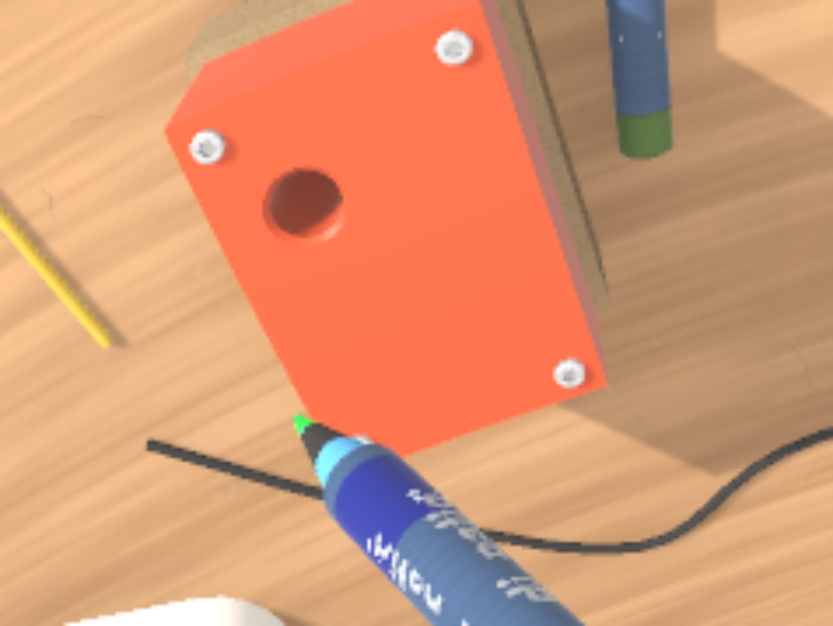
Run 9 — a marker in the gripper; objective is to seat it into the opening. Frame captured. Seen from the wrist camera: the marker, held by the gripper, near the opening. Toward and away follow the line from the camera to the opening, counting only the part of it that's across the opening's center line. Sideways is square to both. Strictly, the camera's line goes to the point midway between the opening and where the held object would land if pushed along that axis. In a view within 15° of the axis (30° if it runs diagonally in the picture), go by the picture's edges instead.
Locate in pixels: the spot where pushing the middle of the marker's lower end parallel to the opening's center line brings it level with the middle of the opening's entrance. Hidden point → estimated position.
(322, 275)
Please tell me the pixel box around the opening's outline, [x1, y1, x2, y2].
[269, 173, 342, 240]
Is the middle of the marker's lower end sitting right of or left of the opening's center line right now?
right
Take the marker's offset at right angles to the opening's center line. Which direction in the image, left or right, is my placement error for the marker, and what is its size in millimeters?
Right, 5 mm
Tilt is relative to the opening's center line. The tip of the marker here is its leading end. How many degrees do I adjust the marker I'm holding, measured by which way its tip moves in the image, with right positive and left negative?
25°
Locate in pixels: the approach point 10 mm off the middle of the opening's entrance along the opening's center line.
(298, 233)
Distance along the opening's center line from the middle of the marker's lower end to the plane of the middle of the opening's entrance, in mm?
43 mm
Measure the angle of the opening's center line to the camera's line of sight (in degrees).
24
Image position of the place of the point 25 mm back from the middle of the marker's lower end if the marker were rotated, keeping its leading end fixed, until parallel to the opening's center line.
(280, 533)
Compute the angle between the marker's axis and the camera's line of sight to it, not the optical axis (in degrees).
33
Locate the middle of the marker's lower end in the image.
(297, 418)
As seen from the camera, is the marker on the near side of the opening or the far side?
far
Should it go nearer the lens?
Yes
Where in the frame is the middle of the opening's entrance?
(305, 207)
